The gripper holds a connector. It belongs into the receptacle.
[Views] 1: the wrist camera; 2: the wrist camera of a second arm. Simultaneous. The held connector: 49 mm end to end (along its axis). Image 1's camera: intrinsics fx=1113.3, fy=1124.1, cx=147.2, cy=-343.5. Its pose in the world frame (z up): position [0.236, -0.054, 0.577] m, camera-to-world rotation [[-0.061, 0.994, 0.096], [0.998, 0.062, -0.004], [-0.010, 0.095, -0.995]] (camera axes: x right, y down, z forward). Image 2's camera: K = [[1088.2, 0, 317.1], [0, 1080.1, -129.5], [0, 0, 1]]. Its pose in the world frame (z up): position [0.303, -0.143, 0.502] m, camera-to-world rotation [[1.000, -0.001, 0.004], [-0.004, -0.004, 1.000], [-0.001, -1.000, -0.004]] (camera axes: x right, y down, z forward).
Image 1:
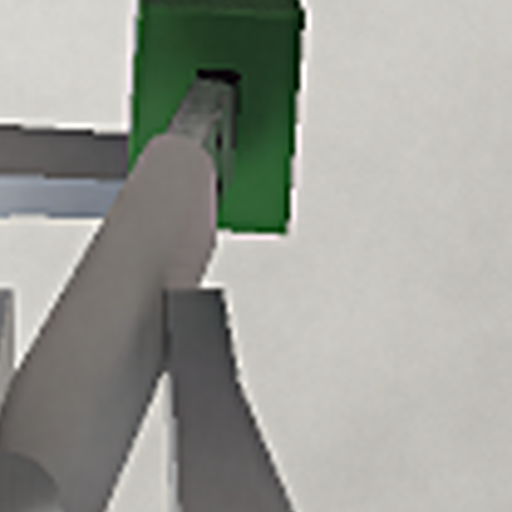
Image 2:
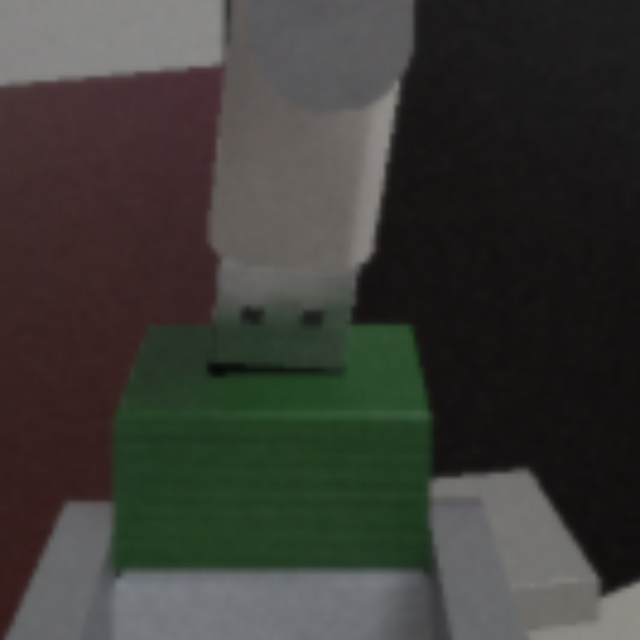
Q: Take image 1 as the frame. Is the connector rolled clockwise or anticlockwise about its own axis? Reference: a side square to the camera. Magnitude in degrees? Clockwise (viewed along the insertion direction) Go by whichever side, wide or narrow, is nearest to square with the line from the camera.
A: Anticlockwise, 23°

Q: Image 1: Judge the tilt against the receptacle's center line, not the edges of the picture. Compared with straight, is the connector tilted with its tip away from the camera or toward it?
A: It's tilted with its tip toward the camera.

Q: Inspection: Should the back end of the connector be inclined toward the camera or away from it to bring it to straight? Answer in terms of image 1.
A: The back end should be inclined 3° toward the camera.

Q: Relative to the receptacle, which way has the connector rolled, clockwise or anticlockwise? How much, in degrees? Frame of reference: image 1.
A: Anticlockwise, 3°

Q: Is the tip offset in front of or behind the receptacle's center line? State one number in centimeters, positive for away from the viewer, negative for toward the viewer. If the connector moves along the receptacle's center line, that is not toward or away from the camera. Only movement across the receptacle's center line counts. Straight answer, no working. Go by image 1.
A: 0.0

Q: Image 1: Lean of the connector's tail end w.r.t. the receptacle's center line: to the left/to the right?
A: Left

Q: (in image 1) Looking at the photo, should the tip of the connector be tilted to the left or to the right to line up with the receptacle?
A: To the left.

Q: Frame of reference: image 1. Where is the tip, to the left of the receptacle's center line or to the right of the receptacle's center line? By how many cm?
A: 0.0 cm

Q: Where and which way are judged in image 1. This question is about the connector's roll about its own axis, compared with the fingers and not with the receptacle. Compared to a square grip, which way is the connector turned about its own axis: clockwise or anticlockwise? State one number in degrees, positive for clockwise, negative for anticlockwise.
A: -1
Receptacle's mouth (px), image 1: (215, 123)
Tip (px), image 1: (214, 128)
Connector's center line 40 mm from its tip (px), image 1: (70, 420)
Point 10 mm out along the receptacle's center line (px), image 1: (221, 171)
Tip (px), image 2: (275, 349)
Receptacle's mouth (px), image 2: (276, 363)
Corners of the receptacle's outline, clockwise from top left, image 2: (210, 352), (343, 351), (345, 375), (205, 376)
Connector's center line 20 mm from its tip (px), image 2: (300, 164)
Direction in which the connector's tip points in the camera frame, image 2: [-0.12, 0.94, 0.33]
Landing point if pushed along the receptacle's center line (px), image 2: (275, 364)
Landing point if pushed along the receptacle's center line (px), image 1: (213, 122)

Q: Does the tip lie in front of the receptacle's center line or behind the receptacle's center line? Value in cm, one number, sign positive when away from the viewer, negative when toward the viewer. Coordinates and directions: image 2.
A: 0.0
